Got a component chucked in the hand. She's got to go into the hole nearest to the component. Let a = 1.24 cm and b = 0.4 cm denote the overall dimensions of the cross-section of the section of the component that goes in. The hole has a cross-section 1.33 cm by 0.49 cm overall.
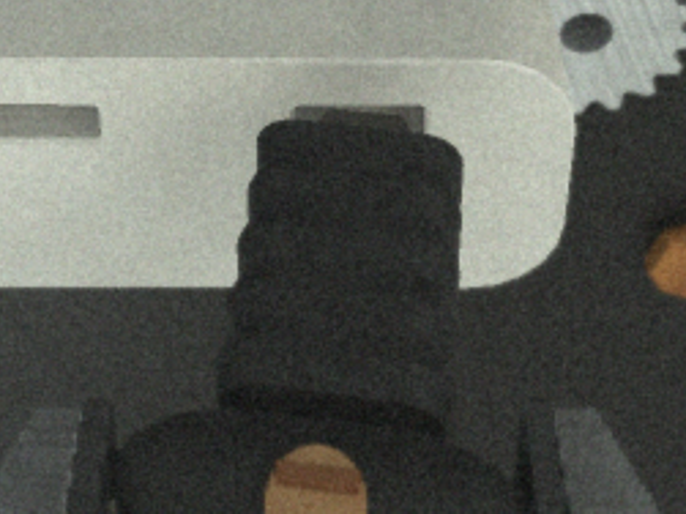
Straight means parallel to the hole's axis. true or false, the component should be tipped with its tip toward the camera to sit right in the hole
false
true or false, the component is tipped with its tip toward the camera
true
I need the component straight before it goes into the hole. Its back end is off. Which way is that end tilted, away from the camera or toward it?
Away from the camera.
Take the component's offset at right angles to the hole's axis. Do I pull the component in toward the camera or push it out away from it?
Push it out away from the camera, 4.7 mm.
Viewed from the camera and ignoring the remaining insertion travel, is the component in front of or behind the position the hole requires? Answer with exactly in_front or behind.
in_front
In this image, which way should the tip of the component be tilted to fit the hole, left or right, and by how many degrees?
Left, 7 degrees
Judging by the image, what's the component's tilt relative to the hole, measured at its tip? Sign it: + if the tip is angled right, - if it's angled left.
7°
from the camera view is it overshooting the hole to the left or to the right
to the right
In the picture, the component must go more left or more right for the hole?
More left
